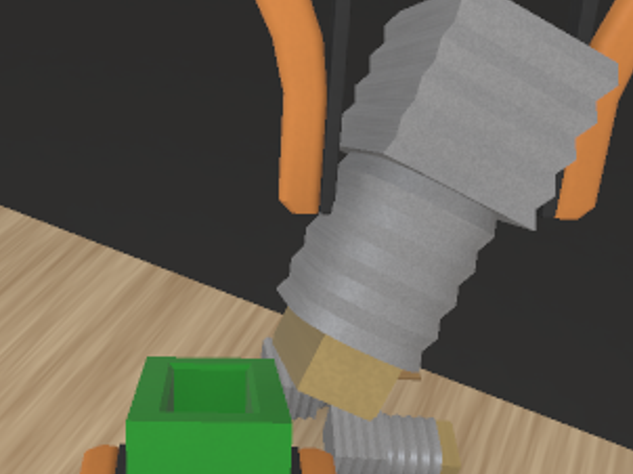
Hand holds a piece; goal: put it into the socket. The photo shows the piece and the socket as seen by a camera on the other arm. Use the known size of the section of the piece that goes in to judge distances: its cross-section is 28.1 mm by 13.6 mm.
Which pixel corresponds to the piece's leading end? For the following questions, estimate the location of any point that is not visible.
[317, 379]
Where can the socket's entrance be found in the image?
[210, 385]
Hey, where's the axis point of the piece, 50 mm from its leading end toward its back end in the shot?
[462, 100]
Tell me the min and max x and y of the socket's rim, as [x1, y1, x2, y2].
[165, 364, 253, 411]
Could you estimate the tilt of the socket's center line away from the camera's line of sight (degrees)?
74°
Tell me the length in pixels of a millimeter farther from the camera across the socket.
1.6
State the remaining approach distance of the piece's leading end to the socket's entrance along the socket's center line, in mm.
3.3 mm
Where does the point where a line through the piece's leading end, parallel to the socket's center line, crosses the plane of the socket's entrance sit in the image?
[316, 397]
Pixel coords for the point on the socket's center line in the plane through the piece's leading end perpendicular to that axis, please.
[210, 367]
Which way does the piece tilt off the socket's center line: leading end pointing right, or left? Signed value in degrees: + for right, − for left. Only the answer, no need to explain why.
-24
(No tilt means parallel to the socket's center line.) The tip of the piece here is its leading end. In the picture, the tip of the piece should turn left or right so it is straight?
right
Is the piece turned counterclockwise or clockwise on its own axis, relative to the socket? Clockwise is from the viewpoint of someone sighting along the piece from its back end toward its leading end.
Counterclockwise
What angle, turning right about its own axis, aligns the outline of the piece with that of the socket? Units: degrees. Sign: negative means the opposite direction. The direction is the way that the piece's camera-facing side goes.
-5
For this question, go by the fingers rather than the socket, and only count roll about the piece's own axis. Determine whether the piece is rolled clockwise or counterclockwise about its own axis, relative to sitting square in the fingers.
Counterclockwise
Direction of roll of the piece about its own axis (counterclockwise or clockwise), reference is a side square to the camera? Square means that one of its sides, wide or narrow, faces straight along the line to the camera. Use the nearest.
Counterclockwise
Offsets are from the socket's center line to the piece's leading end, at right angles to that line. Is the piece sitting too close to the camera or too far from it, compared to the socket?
Too close
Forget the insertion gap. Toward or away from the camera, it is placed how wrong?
Too much toward the camera
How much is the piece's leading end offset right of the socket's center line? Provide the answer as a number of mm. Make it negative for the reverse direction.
18.7
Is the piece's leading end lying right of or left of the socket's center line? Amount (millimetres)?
Right, 18.7 mm
